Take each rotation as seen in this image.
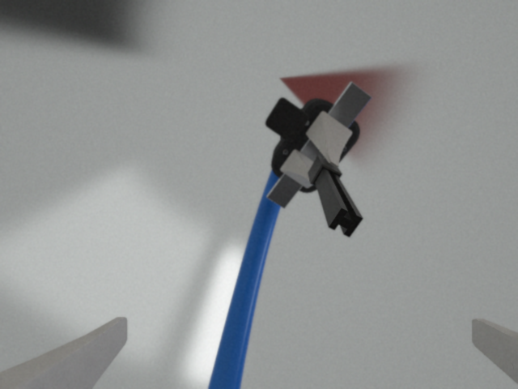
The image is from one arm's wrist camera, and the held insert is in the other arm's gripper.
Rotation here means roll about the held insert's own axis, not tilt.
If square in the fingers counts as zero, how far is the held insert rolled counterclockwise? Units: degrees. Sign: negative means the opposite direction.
8
